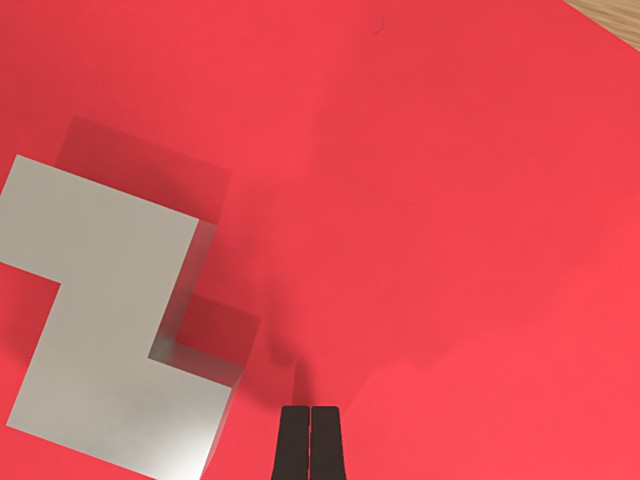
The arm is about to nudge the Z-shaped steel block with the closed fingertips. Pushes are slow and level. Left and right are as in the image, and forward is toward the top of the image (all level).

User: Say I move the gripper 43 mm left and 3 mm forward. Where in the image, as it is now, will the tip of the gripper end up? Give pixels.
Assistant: (169, 418)

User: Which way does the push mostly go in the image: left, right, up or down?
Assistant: left

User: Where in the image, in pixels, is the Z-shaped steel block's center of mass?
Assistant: (122, 315)

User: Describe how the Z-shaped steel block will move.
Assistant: It slides, and turns clockwise by about 20° (seen from above).
